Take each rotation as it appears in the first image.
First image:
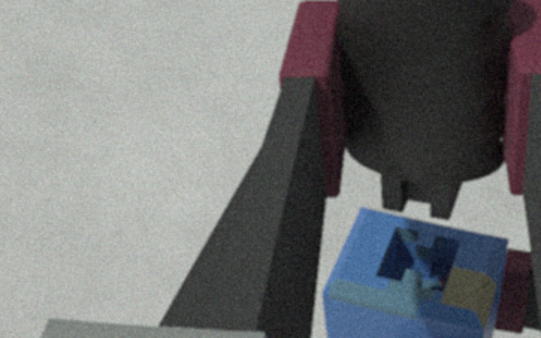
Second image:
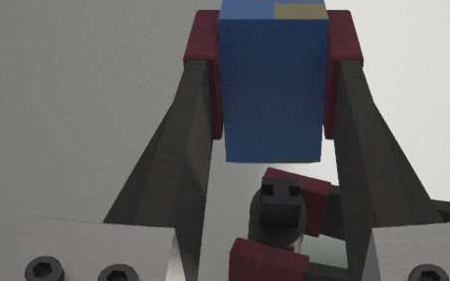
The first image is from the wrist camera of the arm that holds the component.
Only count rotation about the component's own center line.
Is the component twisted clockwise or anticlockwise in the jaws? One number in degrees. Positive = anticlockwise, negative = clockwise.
-15.5

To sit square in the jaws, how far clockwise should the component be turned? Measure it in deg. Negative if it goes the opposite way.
-15.5

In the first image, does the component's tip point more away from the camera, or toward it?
away
